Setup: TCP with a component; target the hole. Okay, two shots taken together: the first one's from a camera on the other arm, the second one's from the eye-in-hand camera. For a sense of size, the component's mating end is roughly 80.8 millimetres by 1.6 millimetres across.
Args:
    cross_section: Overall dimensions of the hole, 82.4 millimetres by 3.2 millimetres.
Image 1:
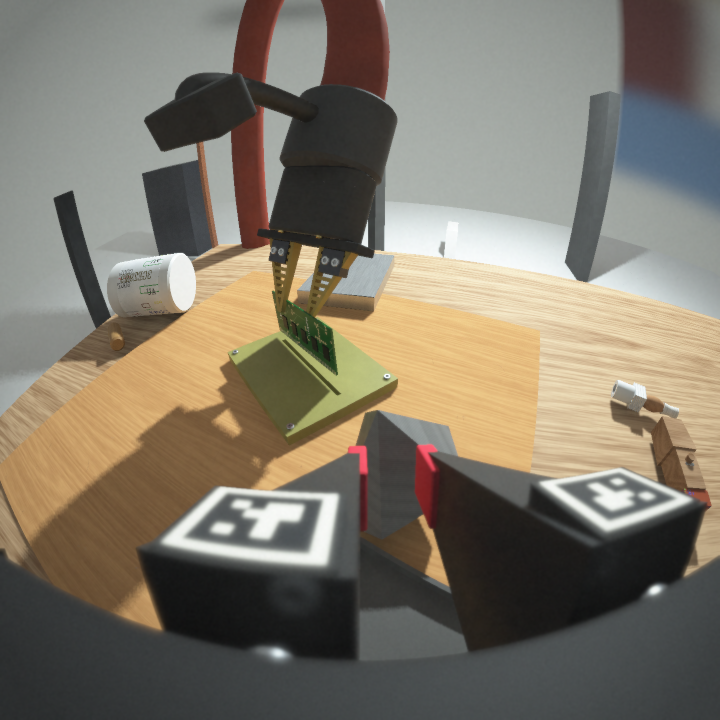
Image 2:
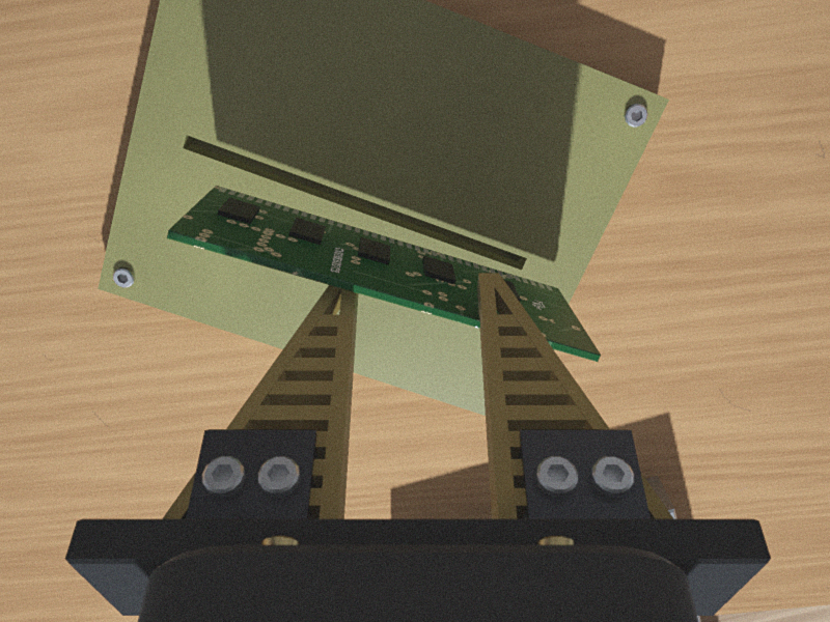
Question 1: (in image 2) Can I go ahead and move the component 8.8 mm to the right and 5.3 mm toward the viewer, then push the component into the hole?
Not yet. That move goes the wrong way. Roll the component 2° clockwise, as seen from its rear end. Move the component 8.8 mm to the left and 5.3 mm toward the viewer. Then guide it straight in.

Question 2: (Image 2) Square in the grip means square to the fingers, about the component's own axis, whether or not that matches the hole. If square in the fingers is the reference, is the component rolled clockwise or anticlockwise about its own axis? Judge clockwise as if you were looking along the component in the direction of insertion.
Clockwise
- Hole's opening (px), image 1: (308, 364)
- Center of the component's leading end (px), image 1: (305, 350)
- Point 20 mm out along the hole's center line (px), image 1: (305, 342)
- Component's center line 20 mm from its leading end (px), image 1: (301, 327)
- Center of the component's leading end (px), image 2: (392, 241)
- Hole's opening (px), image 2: (360, 205)
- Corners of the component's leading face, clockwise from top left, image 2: (224, 187), (550, 285), (548, 291), (222, 194)
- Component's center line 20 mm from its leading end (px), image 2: (392, 269)
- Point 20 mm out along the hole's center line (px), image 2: (352, 229)
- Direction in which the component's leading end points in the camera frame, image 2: [-0.04, -0.37, 0.93]
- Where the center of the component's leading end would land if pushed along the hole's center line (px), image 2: (393, 234)
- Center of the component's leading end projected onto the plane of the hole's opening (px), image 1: (306, 356)
